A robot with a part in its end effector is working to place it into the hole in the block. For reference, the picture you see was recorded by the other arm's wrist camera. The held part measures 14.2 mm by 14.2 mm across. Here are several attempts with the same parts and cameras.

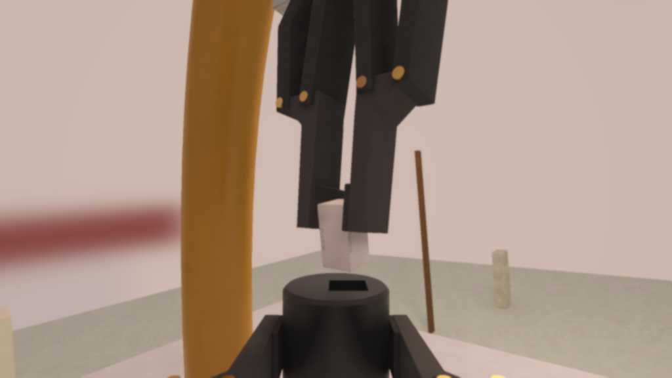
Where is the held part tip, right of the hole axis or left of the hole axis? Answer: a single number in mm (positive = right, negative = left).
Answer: -1
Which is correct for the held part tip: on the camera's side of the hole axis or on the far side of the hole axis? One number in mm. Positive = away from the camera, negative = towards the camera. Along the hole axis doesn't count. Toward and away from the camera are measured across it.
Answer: -2
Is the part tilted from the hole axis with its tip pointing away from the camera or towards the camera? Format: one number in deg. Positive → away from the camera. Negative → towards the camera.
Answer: 7
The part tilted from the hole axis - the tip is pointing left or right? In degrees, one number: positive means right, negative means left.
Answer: 4
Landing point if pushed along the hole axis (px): (346, 286)

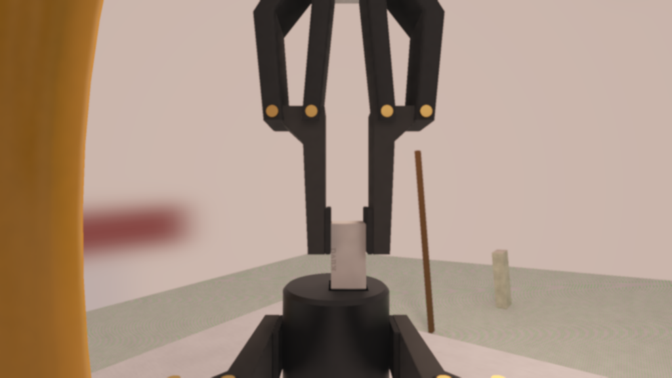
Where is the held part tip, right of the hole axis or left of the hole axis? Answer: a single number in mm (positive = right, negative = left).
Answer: 0
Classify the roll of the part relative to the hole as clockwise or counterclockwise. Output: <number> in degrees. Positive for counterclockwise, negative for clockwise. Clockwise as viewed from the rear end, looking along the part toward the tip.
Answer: 0
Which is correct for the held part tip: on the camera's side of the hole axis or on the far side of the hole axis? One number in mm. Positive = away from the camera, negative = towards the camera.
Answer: 0
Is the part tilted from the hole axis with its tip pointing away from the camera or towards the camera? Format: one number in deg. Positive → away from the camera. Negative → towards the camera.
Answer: 0
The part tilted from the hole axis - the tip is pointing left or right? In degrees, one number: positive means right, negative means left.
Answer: 0
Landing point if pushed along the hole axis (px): (347, 285)
